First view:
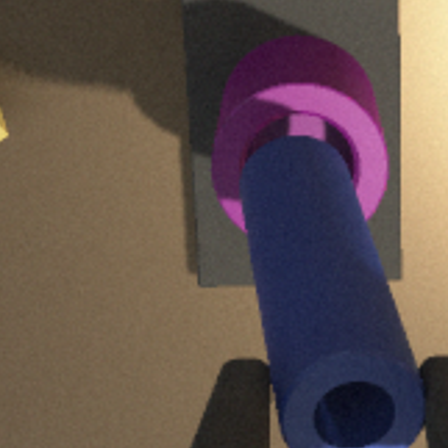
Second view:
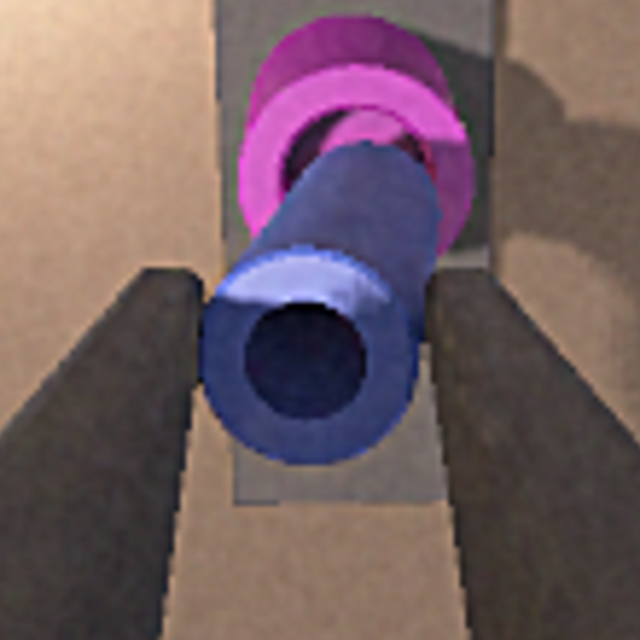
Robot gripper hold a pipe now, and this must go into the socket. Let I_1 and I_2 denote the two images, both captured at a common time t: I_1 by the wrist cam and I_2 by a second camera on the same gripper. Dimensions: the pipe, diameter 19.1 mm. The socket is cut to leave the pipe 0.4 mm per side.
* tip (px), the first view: (294, 185)
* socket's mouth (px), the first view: (299, 168)
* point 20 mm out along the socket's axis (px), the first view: (300, 207)
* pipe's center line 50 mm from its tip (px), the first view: (336, 346)
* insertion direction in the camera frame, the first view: [-0.03, -0.31, 0.95]
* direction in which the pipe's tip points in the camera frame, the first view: [-0.14, -0.42, 0.90]
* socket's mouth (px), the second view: (356, 182)
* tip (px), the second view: (366, 214)
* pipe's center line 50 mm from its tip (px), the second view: (324, 313)
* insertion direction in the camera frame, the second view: [0.00, -0.29, 0.96]
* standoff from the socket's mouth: 11.6 mm
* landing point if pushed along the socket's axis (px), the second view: (363, 188)
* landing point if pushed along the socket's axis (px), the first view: (294, 164)
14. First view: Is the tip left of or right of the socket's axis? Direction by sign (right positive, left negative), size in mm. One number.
-0.9
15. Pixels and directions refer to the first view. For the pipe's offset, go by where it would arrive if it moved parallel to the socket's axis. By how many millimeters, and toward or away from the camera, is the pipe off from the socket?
0.9 mm toward the camera.
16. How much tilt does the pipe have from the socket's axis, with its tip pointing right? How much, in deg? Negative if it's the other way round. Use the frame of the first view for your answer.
-6
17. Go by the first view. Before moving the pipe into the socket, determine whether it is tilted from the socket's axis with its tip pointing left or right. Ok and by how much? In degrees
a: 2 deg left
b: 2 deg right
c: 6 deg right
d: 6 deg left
d
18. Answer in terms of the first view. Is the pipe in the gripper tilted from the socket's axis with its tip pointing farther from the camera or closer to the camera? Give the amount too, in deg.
closer, 7 deg
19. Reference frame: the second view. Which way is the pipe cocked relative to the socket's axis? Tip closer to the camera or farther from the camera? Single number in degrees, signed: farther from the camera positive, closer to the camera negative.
+8
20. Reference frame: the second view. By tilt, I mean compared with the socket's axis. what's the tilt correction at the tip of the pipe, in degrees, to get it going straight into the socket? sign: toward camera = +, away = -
+8°
